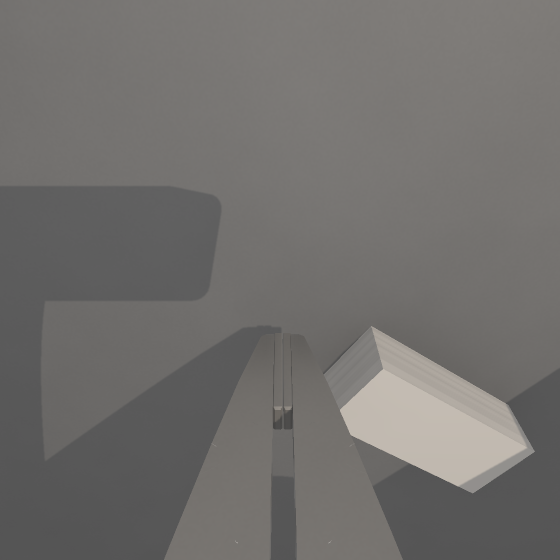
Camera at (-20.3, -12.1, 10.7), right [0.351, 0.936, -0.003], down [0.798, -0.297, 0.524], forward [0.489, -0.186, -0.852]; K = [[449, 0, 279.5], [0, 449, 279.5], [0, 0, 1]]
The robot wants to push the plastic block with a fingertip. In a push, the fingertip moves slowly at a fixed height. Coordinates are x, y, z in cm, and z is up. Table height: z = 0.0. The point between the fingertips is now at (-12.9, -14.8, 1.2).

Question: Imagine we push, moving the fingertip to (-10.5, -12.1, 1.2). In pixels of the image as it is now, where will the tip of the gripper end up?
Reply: (399, 377)

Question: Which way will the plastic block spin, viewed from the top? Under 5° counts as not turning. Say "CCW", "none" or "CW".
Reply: CW

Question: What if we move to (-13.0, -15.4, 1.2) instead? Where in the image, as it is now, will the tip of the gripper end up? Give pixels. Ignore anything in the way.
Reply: (263, 344)
